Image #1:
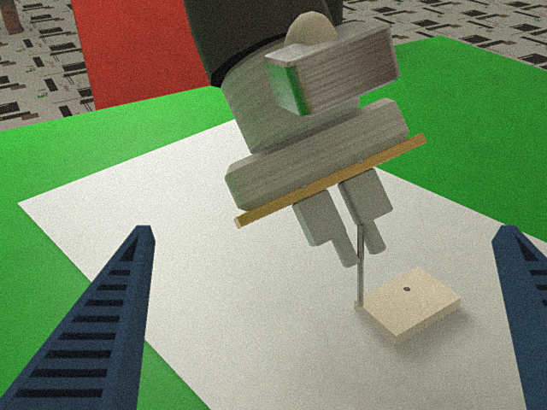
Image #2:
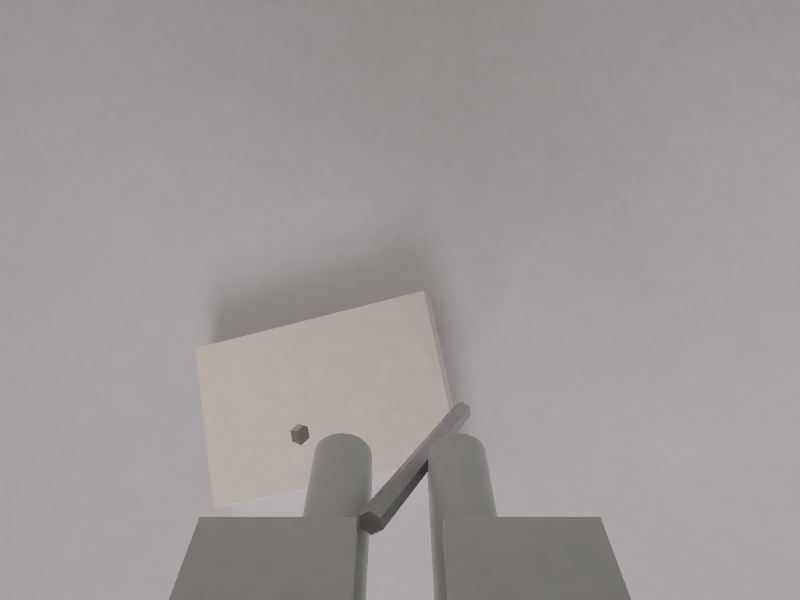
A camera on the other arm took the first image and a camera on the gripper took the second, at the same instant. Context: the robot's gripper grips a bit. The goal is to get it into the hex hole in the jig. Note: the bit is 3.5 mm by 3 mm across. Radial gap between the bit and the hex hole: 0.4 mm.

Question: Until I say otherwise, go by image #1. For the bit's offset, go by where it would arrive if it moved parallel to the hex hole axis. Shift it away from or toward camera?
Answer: Away

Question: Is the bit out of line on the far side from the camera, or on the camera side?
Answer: On the camera side, 23 mm.

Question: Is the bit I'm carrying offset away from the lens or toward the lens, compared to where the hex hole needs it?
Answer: It's offset toward the lens.

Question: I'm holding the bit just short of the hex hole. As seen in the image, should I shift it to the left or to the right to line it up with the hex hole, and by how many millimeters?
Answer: To the right, 24 mm

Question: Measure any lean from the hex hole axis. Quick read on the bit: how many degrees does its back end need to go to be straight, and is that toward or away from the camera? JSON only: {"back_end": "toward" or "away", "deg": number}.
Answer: {"back_end": "toward", "deg": 20}

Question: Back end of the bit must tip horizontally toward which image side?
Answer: Right

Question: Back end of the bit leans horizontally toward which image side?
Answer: Left

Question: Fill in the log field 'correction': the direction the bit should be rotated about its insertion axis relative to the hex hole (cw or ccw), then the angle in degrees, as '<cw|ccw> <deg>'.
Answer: ccw 13
